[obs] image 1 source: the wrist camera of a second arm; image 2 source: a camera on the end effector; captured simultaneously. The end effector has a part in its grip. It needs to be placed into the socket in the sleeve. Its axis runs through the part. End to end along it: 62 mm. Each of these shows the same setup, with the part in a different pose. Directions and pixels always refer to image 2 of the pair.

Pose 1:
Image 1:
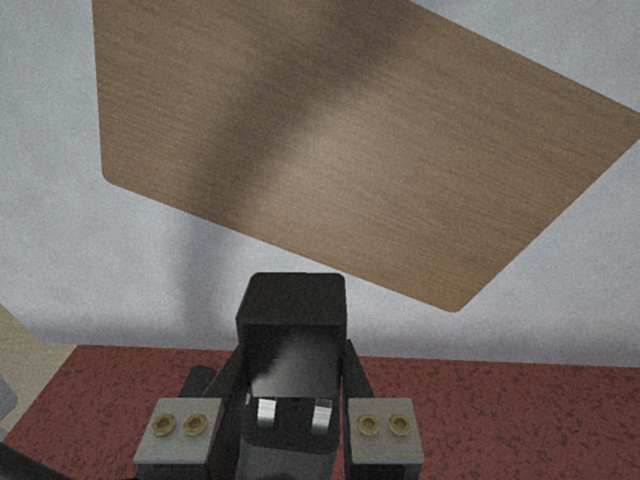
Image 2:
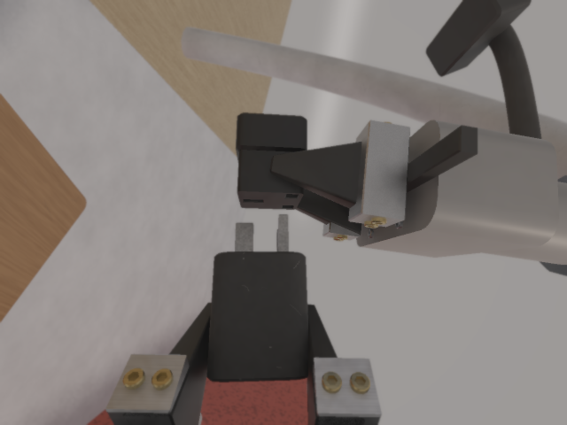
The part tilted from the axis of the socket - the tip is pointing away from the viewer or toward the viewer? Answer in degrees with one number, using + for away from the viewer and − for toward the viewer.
8
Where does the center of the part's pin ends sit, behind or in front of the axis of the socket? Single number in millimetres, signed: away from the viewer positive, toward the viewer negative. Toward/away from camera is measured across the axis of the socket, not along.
-0.2
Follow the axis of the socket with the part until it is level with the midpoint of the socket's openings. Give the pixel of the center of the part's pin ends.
[261, 201]
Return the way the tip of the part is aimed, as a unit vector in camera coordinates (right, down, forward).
[-0.02, -0.94, 0.33]
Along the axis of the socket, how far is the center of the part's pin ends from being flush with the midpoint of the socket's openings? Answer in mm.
10.6 mm

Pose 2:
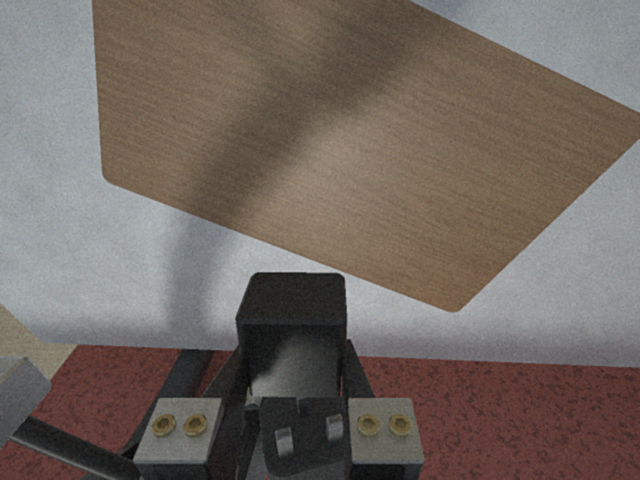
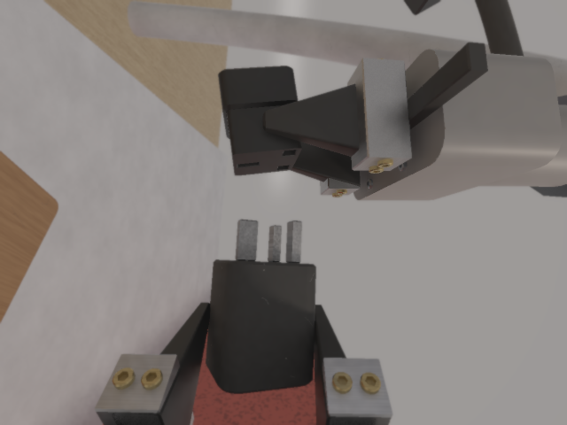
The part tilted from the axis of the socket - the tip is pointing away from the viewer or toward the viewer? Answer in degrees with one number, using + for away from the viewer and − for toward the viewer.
1
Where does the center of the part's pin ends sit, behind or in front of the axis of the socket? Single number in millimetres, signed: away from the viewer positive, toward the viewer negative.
1.5
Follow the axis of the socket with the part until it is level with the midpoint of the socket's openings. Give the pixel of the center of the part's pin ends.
[256, 165]
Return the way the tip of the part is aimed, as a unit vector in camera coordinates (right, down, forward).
[0.04, -0.99, 0.15]
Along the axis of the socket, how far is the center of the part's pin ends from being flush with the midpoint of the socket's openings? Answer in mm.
25.6 mm

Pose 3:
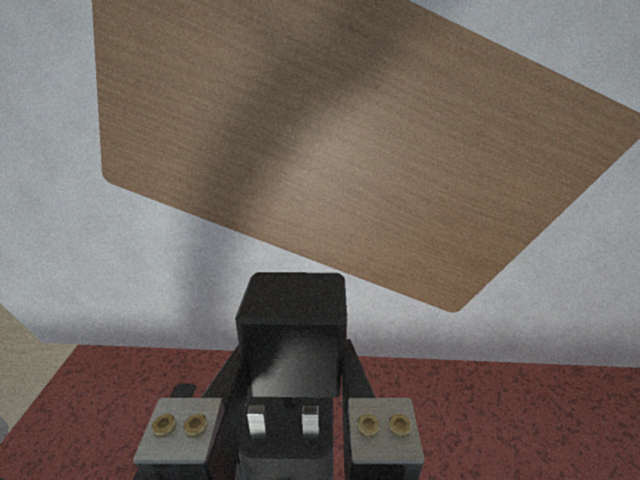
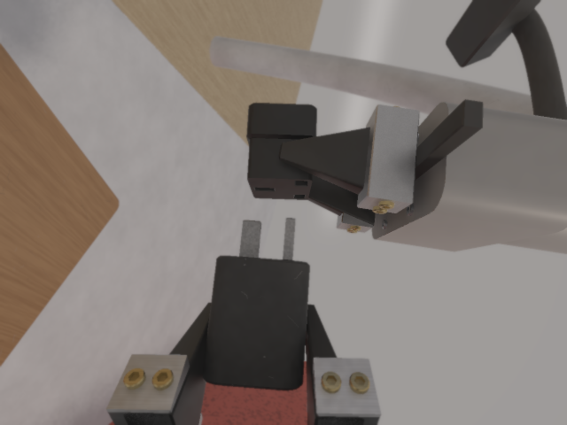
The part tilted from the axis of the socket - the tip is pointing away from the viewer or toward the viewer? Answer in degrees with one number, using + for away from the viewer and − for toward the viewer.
-1
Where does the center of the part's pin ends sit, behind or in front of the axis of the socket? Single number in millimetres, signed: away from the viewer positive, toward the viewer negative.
-5.8
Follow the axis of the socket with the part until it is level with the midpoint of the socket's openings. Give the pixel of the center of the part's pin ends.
[271, 186]
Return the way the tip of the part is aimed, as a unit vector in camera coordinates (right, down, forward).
[0.08, -0.98, 0.21]
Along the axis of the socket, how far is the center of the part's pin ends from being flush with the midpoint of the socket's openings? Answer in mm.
16.9 mm

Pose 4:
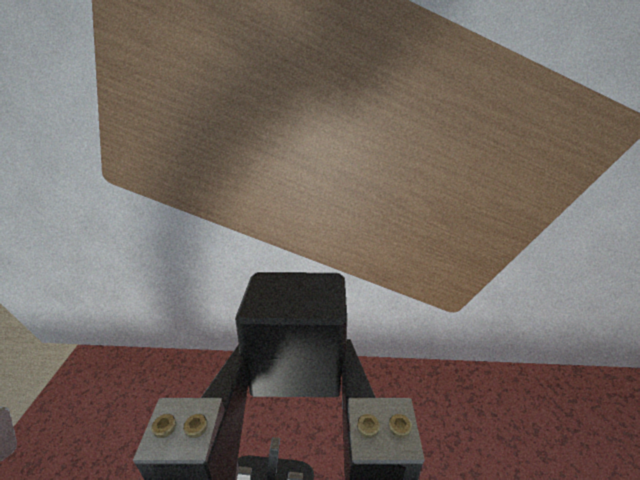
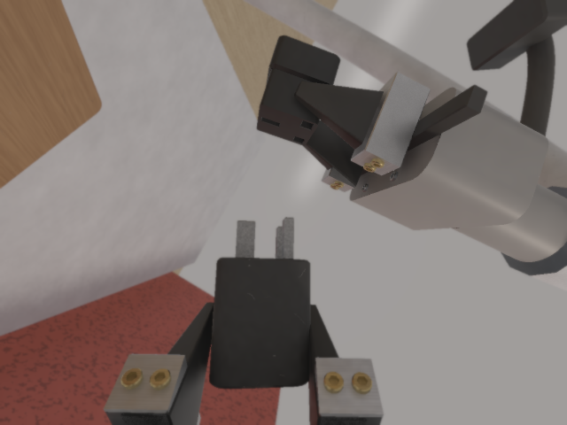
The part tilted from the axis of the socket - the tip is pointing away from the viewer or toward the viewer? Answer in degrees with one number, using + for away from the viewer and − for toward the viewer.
6
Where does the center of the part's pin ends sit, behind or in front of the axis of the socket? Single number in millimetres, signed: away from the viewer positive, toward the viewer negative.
-12.3
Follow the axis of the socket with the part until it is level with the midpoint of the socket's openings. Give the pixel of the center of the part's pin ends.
[294, 120]
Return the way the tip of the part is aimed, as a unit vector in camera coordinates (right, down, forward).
[0.02, -0.98, 0.21]
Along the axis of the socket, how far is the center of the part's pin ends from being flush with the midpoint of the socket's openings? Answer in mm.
49.9 mm
